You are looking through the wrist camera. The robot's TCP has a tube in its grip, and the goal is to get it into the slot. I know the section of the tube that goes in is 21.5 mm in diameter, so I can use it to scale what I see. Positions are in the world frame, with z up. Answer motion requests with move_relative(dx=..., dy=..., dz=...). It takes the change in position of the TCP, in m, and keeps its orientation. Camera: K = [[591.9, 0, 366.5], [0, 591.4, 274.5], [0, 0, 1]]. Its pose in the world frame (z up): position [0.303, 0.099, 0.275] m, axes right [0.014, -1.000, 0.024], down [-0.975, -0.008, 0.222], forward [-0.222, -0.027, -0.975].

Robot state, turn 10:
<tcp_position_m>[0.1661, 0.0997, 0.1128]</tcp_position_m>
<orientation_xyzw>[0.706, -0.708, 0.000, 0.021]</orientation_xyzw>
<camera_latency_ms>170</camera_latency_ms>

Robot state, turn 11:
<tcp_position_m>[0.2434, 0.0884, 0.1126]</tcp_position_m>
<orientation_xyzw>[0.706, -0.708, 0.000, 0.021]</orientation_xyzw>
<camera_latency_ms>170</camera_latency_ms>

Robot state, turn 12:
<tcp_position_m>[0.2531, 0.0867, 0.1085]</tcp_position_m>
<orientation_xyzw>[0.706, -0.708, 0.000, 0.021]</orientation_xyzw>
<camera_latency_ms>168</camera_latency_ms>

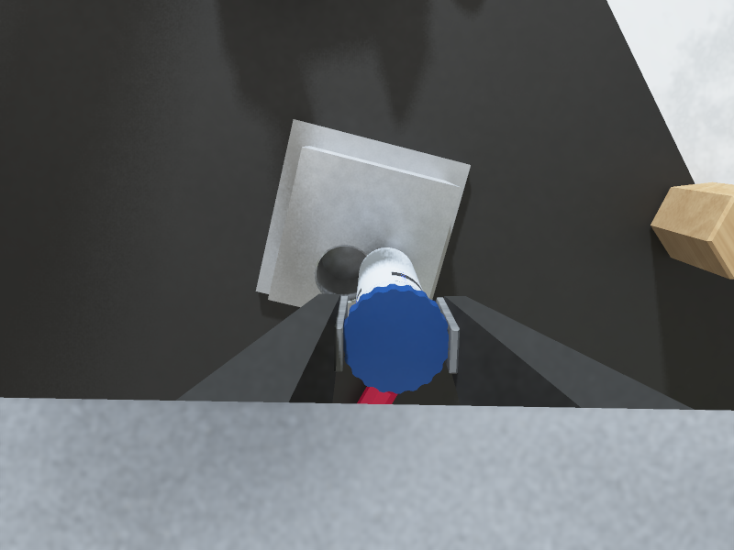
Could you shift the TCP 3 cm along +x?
move_relative(dx=0.0300, dy=0.0000, dz=0.0000)
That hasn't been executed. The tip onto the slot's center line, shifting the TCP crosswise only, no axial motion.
move_relative(dx=-0.0009, dy=0.0164, dz=0.0000)
